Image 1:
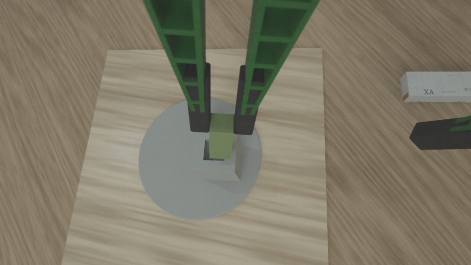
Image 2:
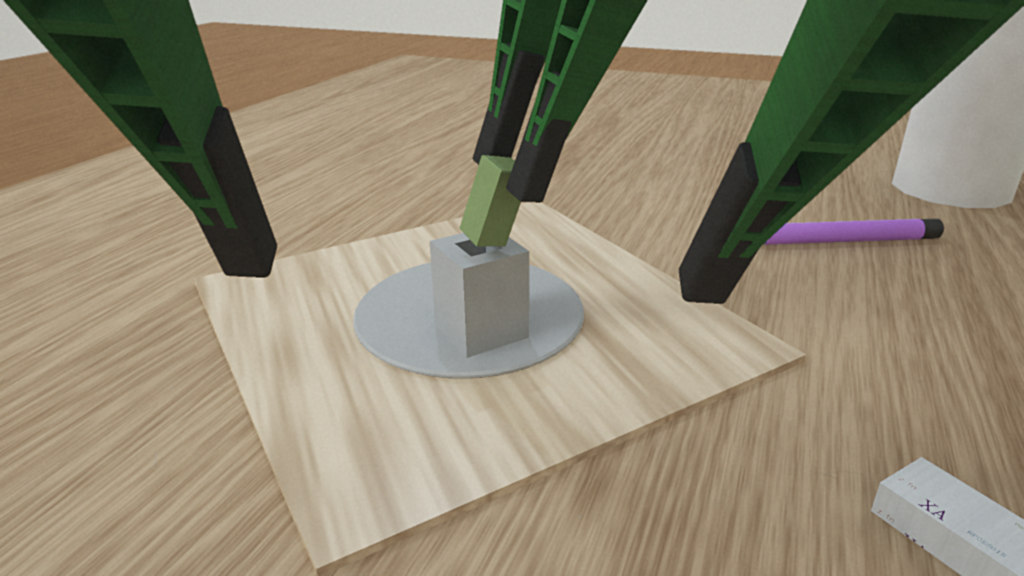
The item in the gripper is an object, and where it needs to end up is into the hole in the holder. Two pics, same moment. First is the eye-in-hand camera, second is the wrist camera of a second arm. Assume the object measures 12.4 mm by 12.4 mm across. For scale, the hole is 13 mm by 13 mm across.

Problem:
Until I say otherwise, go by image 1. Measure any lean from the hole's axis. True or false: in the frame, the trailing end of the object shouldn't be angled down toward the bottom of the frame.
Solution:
False
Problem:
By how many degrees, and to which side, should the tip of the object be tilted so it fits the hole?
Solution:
10° to the right
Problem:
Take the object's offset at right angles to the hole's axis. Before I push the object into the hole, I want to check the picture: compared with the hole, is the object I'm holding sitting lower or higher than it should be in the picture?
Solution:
lower
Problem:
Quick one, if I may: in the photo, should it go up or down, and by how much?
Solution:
Up, 1 mm
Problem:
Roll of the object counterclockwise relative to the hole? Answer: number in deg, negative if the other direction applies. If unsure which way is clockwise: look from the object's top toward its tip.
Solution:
3
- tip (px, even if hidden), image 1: (220, 149)
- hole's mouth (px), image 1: (214, 150)
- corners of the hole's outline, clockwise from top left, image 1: (205, 139), (225, 140), (224, 160), (203, 160)
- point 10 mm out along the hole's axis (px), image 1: (211, 145)
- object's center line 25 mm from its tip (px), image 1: (221, 126)
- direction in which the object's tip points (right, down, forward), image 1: [-0.07, 0.54, 0.84]
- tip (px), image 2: (482, 238)
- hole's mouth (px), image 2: (478, 245)
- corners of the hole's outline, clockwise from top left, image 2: (454, 243), (485, 235), (503, 248), (471, 256)
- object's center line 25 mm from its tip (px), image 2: (503, 173)
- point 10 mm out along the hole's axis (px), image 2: (477, 220)
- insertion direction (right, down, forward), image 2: [0.01, 0.88, 0.48]
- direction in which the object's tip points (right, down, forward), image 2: [-0.31, 0.84, 0.45]
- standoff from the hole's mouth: 5 mm
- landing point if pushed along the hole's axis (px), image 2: (482, 251)
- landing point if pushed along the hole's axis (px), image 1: (221, 151)
